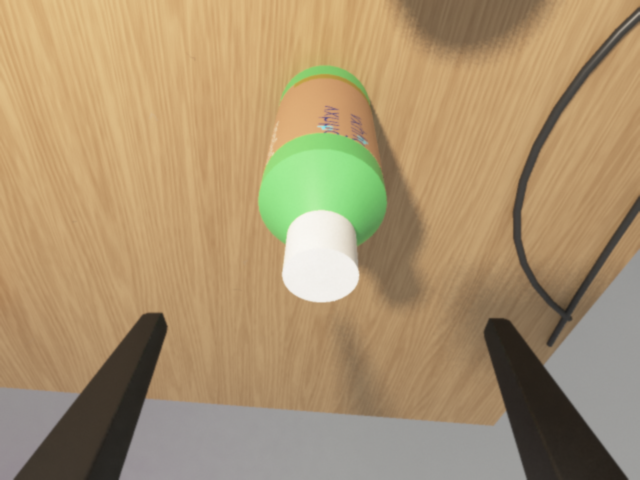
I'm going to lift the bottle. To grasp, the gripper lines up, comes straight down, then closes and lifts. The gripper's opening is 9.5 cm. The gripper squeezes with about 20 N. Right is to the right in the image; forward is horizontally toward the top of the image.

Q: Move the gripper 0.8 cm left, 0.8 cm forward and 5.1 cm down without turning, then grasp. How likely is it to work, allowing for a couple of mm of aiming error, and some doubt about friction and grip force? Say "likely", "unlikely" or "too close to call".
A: unlikely
